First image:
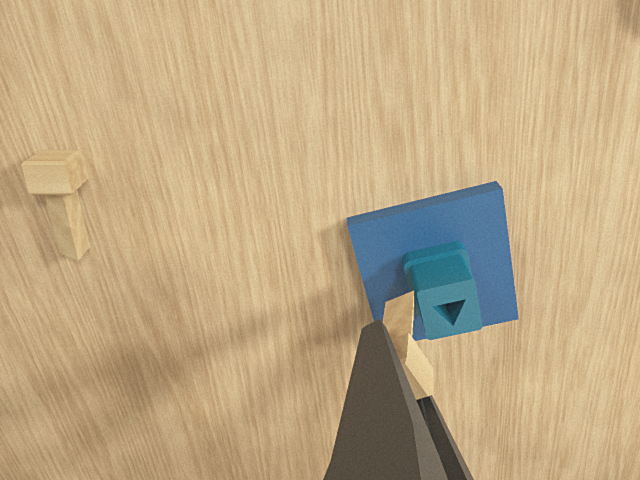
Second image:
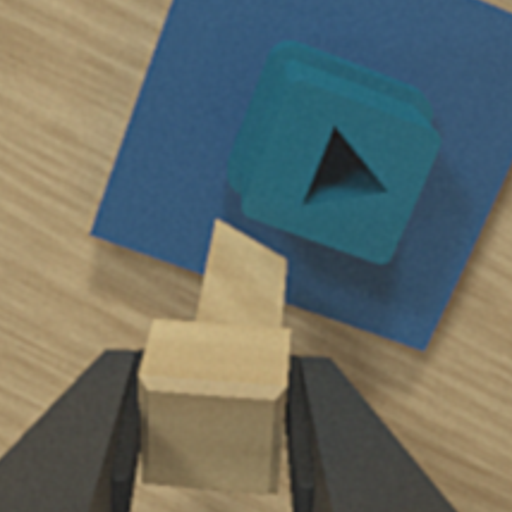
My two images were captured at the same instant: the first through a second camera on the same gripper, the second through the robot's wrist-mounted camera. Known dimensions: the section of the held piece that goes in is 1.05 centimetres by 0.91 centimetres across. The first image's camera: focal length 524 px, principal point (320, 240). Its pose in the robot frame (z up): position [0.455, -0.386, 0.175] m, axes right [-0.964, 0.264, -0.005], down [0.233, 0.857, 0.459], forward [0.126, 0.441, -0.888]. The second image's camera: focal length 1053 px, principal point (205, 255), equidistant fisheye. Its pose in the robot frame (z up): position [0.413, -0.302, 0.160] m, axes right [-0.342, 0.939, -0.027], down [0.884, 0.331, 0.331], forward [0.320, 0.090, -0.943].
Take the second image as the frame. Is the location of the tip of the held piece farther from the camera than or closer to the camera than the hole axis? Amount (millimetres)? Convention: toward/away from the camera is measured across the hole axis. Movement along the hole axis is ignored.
farther, 7.8 mm
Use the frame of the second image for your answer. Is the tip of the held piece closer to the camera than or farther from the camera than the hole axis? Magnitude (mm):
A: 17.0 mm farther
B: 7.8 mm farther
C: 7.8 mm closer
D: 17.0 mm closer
B
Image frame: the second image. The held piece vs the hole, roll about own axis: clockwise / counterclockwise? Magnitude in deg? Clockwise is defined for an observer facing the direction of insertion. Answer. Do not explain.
counterclockwise, 18.3 deg
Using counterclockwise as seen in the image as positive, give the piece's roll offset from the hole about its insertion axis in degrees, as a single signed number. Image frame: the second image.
18.3
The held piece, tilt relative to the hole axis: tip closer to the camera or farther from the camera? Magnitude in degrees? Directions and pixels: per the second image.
closer, 9.3 deg
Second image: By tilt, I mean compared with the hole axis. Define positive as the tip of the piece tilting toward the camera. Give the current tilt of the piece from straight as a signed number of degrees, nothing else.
9.3
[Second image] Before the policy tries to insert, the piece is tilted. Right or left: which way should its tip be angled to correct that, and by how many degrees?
Left, 6.2 degrees
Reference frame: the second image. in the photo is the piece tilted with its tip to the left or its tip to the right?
right
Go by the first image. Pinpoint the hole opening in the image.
(450, 310)
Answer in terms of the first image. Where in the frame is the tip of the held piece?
(404, 303)
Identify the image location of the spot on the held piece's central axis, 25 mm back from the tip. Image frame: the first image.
(399, 354)
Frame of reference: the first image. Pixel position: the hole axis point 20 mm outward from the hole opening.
(464, 349)
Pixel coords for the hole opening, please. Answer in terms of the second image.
(341, 174)
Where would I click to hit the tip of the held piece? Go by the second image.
(239, 256)
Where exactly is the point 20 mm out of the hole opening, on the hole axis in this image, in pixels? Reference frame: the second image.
(359, 221)
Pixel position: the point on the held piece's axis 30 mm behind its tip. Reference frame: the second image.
(217, 397)
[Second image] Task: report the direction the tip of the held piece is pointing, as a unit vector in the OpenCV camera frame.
[0.10, -0.49, 0.86]
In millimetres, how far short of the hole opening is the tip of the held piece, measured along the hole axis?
2.4 mm
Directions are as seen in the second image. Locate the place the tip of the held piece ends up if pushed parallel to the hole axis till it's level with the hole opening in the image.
(239, 250)
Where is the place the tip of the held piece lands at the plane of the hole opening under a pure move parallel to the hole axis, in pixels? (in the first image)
(403, 299)
